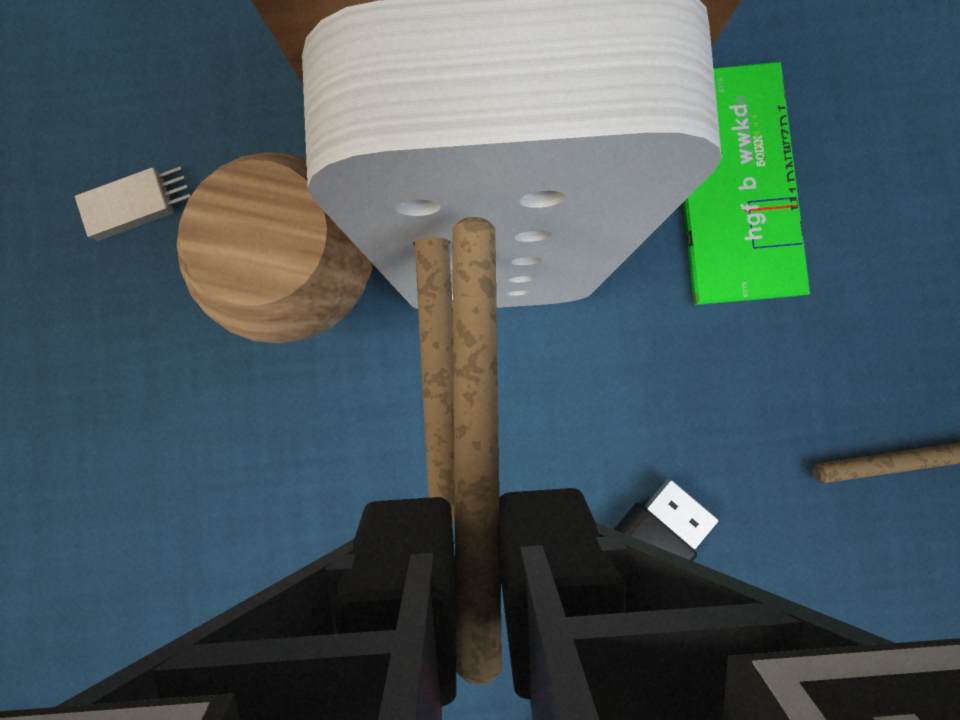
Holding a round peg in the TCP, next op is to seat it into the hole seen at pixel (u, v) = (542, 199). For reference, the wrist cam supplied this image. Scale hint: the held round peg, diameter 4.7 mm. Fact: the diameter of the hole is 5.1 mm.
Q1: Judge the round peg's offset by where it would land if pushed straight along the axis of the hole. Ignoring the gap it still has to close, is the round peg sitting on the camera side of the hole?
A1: Yes
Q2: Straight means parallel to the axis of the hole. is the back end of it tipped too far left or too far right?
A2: left
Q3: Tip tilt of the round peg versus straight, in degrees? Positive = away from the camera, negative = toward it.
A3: +2°
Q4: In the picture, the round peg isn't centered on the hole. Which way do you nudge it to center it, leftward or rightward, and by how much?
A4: Rightward, 7.7 mm
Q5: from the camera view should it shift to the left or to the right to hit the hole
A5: to the right
